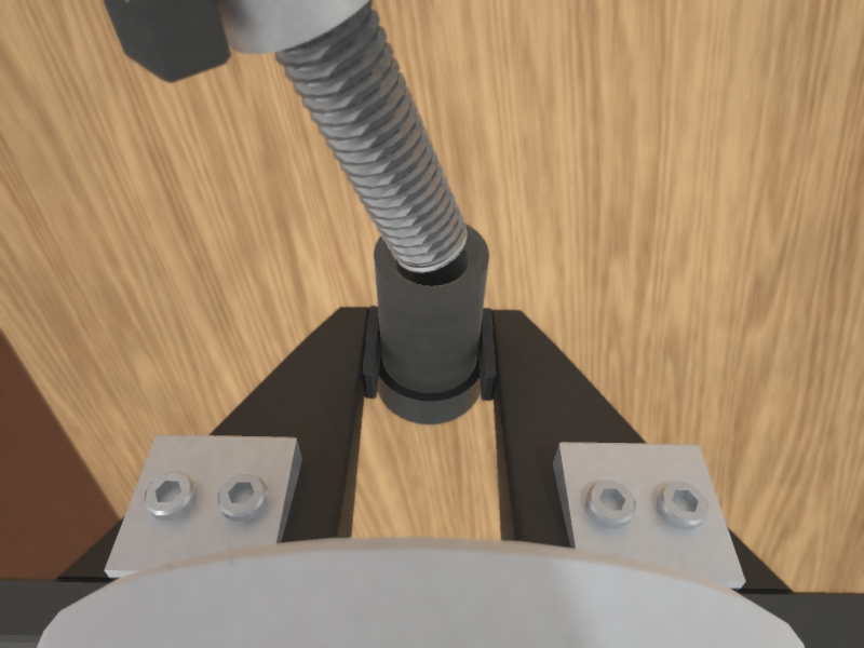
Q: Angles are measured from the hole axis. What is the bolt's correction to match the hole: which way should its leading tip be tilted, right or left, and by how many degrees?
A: Left, 20 degrees
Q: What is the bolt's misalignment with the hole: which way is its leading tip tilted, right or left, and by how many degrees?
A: Right, 20 degrees
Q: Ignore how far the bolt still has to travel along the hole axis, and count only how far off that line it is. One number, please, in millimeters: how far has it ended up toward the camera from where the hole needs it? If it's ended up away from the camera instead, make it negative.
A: +6.0 mm
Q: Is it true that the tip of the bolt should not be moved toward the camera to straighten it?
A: No
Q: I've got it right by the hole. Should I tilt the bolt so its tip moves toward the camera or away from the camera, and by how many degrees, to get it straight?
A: Tip toward the camera, 6°
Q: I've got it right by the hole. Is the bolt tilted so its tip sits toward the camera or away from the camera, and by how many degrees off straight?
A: Tip away from the camera, 6°
